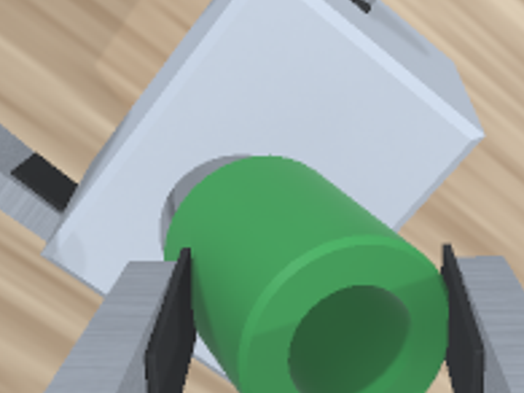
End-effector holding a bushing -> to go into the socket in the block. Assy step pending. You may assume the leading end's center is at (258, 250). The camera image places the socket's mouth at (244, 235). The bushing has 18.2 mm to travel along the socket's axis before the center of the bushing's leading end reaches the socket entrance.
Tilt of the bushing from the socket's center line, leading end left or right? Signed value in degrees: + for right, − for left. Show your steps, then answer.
Leading end at (258, 250)
20 mm back along its center line: (330, 326)
If it were straight, that would be at (247, 338)
The difference has a component of 80.6 px right
At about 10.73 px/mm, that's 80.6 / 10.73 = 7.5 mm
Its tail end leans asin(7.5 / 20) = 22° that way, so its leading end points left
=> -22
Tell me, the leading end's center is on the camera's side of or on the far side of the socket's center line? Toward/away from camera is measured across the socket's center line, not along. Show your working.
Leading end at (258, 250), socket at (244, 235)
Gap along the axis ≈ 18.2 mm
Pushed straight in, it lands at (265, 189)
Its miss has a component of 48.6 px towards the camera
Scale that way ≈ 7.43 px/mm
Offset = 48.6 / 7.43 = 6.5 mm
=> Camera's side
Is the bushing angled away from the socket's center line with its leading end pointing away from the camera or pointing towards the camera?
Away
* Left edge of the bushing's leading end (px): (164, 249)
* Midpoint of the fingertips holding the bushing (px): (317, 291)
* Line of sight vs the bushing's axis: 29 degrees
